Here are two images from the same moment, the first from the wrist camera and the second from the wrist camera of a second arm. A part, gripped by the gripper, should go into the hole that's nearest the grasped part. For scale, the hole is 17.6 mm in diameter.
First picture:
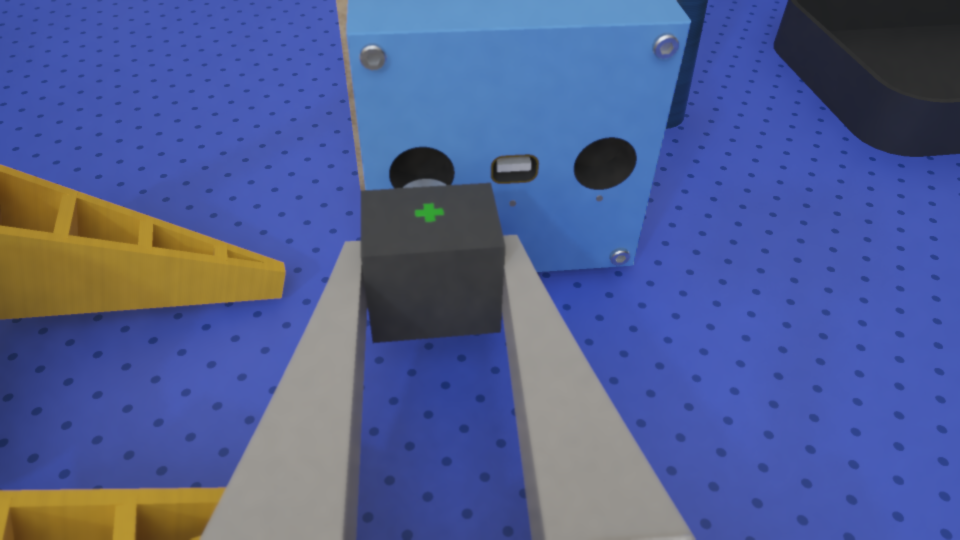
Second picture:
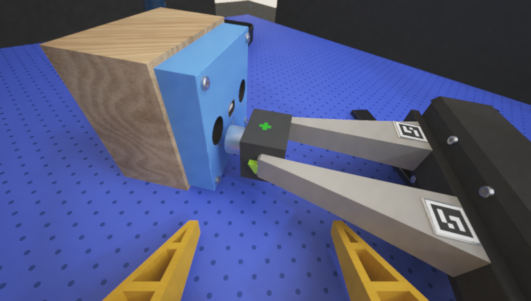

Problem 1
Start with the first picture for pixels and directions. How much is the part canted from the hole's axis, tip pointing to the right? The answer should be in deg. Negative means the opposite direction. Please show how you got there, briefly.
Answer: Tip at (425, 203)
30 mm back along its center line: (434, 282)
If it were straight, that would be at (432, 283)
The difference has a component of 1.4 px to the right
At about 4.28 px/mm, that's 1.4 / 4.28 = 0.3 mm
Its back end leans asin(0.3 / 30) = 1° that way, so its tip points to the left
Answer: -1

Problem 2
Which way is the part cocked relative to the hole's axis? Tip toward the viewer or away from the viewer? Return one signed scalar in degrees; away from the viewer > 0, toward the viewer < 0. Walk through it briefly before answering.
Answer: If it were straight, the part would be seen about 39° from end-on
It's seen about 38° from end-on
Its back end leans 39 - 38 = 1° toward the viewer, so its tip points away from the viewer
Answer: 1

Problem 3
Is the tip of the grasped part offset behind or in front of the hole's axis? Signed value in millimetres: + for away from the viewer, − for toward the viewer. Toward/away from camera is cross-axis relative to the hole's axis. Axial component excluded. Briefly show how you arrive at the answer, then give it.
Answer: The first picture: tip at (425, 203), hole at (421, 174)
The second picture: tip at (228, 138), hole at (218, 130)
Let g be the gap along the axis, d the offset away from the first picture's camera, and s the offset to the right in the first picture
s ≈ 0.2 mm
In the first picture it looks 7.7 mm out along the axis: 0.59 g + 0.8 d = 7.7
In the second picture it looks 7.1 mm out along the axis: 0.95 g + 0.22 d + 0.23 s = 7.1
Solving: g = 6.3 mm, d = 5.0 mm
Answer: 5.0

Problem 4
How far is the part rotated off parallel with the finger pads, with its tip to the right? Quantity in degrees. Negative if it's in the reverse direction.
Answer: -3

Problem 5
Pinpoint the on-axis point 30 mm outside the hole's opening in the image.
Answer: (428, 250)

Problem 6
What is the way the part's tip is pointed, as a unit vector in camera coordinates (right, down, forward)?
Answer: [-0.12, -0.68, 0.72]

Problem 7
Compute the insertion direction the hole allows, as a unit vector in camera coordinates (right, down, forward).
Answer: [-0.11, -0.70, 0.71]

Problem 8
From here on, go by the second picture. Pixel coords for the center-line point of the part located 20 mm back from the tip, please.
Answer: (261, 144)

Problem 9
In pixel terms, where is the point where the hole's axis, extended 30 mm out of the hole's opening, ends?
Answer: (267, 140)

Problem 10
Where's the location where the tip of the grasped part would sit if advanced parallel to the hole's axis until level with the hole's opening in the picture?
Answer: (218, 136)

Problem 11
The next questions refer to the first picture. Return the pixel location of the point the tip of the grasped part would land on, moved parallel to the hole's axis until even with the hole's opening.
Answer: (424, 188)
